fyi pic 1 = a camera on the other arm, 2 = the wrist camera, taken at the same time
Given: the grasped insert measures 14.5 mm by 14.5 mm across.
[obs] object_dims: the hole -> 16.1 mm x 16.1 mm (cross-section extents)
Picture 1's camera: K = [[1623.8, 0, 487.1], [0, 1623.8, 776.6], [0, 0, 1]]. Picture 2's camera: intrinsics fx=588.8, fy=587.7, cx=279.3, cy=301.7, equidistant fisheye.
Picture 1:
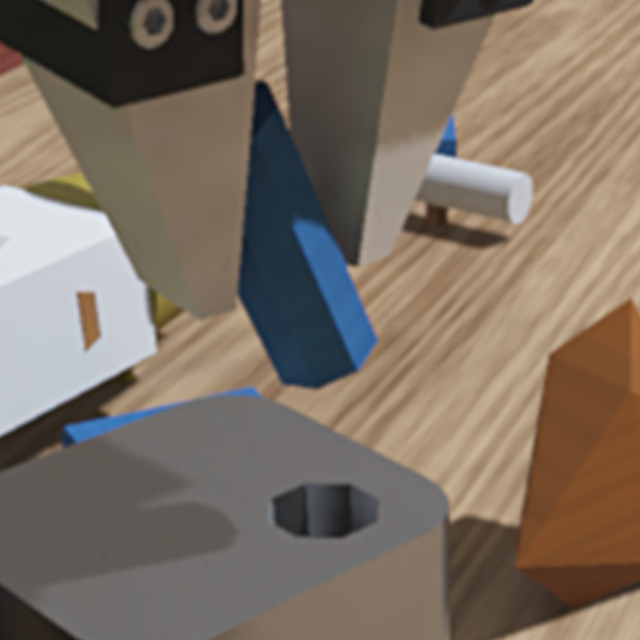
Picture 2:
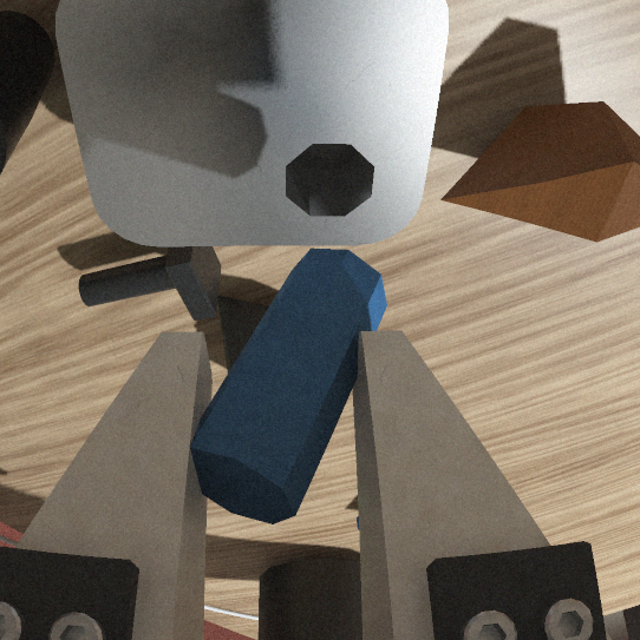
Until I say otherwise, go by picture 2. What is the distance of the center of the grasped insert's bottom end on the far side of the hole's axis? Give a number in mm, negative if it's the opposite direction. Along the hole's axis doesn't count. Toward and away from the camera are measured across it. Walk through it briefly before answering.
Picture 2: tip at (339,287), hole at (329,181)
Picture 1: tip at (324,350), hole at (324,509)
Let g be the gap along the axis, d the offset away from picture 2's camera, and s the offset to the right in picture 2
s ≈ -0.4 mm
In picture 2 it looks 16.2 mm out along the axis: 0.56 g + 0.83 d = 16.2
In picture 1 it looks 21.6 mm out along the axis: 0.87 g - 0.33 d + 0.36 s = 21.6
Solving: g = 25.8 mm, d = 2.1 mm
Answer: 2.1
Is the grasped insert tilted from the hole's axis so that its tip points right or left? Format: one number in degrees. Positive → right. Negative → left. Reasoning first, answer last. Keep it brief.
Tip at (339,287)
30 mm back along its center line: (257,443)
If it were straight, that would be at (355,461)
The difference has a component of 96.3 px left
At about 8.25 px/mm, that's 96.3 / 8.25 = 11.7 mm
Its tail end leans asin(11.7 / 30) = 23° that way, so its tip points right
Answer: 23
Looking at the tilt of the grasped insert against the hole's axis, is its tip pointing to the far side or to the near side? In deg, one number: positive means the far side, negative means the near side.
4
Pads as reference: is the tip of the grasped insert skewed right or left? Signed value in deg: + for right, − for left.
23
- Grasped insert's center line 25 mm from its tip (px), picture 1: (255,199)
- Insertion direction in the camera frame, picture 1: [-0.02, 0.78, 0.63]
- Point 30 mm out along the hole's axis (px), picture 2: (342,297)
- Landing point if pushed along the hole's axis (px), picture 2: (328,190)
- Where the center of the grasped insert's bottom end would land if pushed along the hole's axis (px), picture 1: (332,515)
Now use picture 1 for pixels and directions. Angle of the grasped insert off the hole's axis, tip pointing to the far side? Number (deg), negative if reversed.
15
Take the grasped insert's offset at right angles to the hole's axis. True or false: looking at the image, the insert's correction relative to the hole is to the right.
False
